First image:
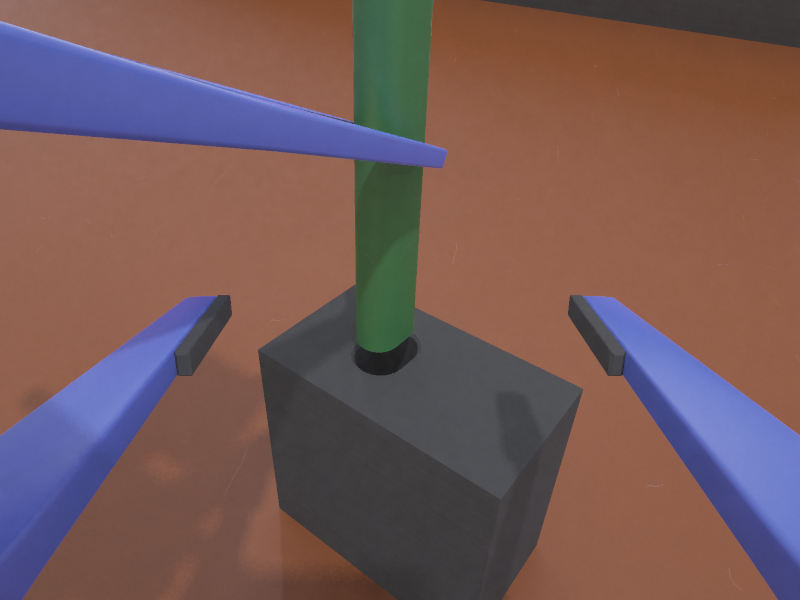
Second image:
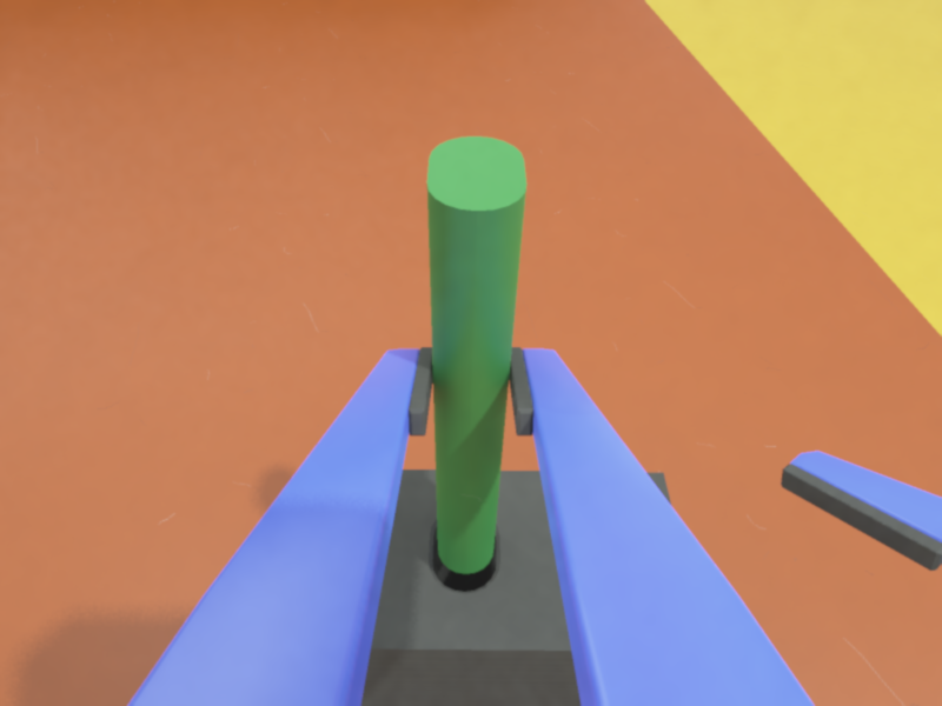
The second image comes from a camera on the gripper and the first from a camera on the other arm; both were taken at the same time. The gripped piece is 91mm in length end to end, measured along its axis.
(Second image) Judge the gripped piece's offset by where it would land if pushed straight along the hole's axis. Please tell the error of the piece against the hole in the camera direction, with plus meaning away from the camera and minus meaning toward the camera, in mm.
-1.1 mm
